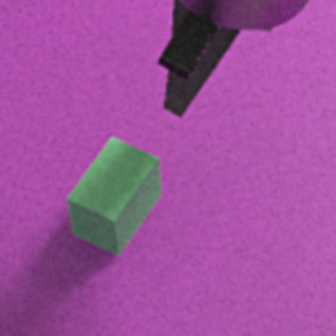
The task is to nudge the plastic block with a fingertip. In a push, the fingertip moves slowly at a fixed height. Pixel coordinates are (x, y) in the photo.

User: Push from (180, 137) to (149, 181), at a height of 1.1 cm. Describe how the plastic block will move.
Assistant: It slides, and turns clockwise by about 10° (seen from above).
